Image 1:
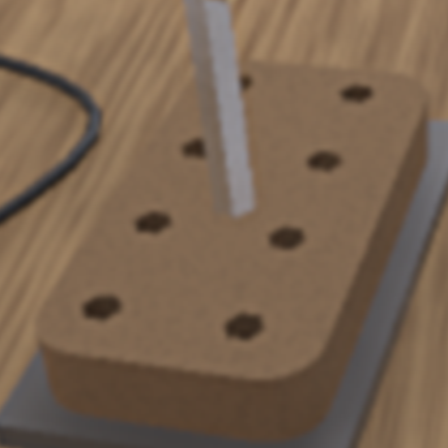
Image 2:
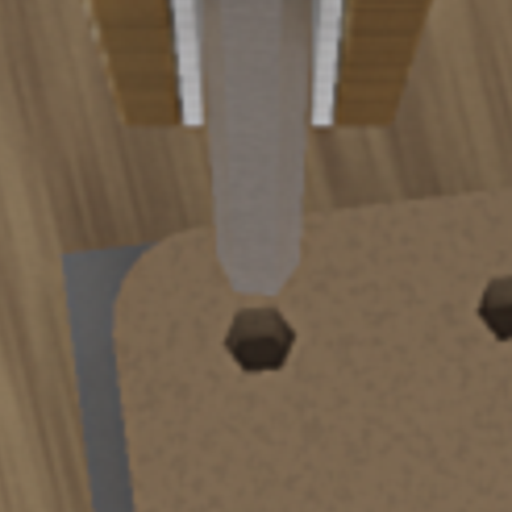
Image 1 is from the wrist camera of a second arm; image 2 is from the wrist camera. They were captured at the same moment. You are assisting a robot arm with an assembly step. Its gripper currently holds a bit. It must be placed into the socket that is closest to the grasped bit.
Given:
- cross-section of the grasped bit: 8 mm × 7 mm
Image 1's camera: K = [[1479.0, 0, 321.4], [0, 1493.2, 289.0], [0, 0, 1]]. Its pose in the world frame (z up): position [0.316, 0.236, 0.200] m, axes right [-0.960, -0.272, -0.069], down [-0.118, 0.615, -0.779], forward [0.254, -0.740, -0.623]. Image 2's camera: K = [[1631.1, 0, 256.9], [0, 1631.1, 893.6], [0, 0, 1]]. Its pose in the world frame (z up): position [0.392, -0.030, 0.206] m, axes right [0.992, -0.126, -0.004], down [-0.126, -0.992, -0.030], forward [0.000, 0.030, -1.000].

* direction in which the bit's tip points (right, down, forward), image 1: [0.07, 0.77, 0.63]
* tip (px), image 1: [234, 205]
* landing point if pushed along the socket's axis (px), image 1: [249, 319]

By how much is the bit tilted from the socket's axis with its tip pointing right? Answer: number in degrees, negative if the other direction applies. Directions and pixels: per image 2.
0

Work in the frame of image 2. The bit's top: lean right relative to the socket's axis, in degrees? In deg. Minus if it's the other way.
0
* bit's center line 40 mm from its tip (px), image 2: [256, 27]

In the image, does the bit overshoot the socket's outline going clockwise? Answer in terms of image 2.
Yes.

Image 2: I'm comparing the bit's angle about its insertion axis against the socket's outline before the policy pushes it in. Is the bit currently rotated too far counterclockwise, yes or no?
No.
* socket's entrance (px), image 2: [259, 339]
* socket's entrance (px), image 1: [244, 326]
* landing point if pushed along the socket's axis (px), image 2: [259, 356]

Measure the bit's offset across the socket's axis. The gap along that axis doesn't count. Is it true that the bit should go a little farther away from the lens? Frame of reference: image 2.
Yes

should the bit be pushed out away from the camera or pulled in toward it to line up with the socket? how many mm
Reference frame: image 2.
pushed out away from the camera, 2.0 mm
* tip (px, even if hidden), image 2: [258, 260]
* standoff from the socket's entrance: 0.0262 m
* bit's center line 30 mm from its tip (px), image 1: [214, 57]

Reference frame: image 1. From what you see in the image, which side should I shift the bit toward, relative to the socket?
The left

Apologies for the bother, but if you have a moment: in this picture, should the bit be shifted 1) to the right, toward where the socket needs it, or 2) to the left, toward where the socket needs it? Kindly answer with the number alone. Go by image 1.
2
